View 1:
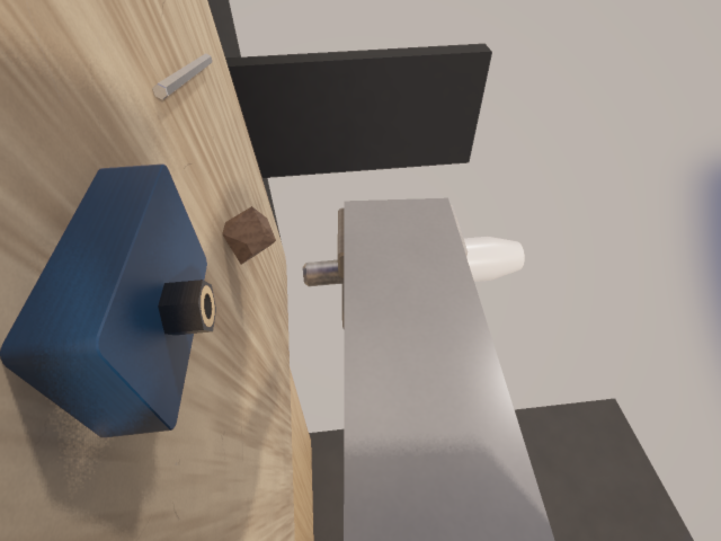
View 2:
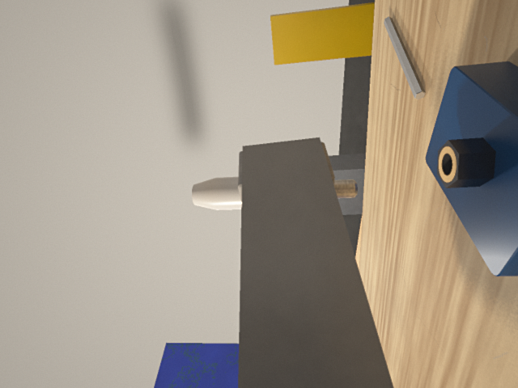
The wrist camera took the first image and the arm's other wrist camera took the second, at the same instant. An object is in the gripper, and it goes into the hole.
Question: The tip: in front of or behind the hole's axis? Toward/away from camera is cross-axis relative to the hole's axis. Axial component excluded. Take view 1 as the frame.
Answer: in front
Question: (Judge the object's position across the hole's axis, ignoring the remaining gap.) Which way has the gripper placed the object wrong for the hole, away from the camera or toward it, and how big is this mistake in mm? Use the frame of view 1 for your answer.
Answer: Toward the camera, 5.4 mm.
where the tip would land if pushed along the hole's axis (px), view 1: [198, 284]
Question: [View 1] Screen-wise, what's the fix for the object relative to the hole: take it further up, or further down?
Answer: Take it further down on the screen.
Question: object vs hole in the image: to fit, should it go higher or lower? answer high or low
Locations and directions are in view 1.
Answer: low
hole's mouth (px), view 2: [447, 164]
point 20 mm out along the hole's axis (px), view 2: [370, 168]
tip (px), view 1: [303, 274]
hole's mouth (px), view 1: [207, 306]
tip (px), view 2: [356, 188]
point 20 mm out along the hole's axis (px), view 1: [293, 298]
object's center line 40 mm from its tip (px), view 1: [476, 259]
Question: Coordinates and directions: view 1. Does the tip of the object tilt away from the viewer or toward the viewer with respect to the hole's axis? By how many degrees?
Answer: toward, 1°
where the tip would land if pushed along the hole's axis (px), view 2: [439, 184]
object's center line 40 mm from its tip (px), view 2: [225, 193]
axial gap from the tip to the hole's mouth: 23.2 mm
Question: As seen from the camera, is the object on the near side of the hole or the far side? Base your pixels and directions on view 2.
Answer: far
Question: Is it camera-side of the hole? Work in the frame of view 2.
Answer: No.
